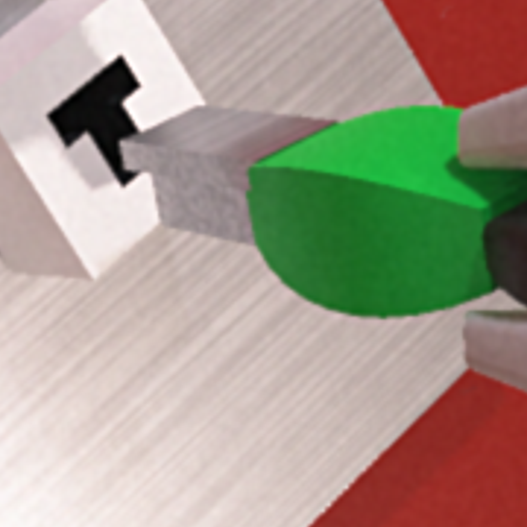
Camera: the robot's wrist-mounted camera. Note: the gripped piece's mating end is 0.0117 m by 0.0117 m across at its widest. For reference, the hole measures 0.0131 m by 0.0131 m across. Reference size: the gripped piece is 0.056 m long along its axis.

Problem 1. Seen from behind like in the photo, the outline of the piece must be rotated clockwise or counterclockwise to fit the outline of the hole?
counterclockwise

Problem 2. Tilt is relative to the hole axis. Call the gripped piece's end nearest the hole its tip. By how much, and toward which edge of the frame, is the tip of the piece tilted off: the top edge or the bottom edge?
9° toward the top edge

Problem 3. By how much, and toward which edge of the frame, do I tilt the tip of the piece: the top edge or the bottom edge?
9° toward the bottom edge

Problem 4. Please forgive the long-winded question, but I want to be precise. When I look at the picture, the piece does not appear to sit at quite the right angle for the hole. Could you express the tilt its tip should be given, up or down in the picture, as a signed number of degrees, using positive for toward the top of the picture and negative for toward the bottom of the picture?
-9°

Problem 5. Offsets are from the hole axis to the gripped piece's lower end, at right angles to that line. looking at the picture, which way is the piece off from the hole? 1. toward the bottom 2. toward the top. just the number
1

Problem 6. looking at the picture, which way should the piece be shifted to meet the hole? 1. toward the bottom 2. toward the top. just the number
2

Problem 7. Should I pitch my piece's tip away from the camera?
Yes.

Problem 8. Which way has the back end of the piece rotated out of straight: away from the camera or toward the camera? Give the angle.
Away from the camera, 7°
